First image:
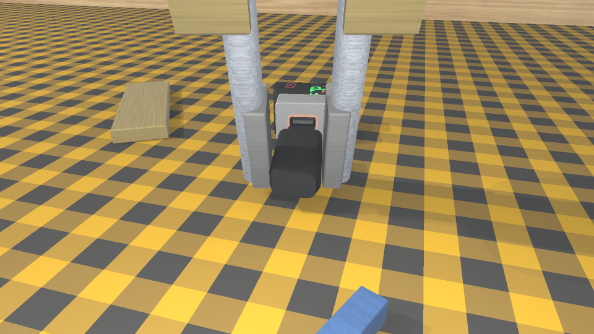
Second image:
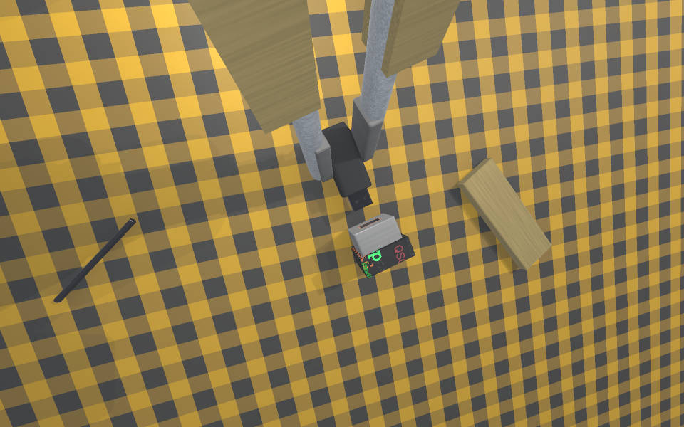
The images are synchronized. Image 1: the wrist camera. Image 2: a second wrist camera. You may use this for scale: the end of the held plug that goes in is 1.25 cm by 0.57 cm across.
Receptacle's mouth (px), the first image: (302,122)
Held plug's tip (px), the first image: (301,131)
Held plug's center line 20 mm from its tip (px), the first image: (299,150)
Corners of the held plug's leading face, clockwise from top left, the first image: (288,125), (315,126), (314,137), (288,136)
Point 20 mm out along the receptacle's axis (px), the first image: (300,139)
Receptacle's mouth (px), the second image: (369,223)
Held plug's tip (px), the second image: (362,207)
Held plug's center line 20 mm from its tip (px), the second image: (350,176)
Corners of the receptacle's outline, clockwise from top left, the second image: (359,226), (377,218), (380,219), (361,228)
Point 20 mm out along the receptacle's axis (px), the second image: (357,193)
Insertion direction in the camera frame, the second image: [0.39, 0.91, 0.16]
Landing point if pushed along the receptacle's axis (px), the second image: (369,223)
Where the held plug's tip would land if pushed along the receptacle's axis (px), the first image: (302,122)
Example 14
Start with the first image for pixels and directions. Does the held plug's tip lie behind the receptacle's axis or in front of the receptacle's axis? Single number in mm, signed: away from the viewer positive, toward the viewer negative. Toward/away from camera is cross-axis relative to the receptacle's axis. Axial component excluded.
0
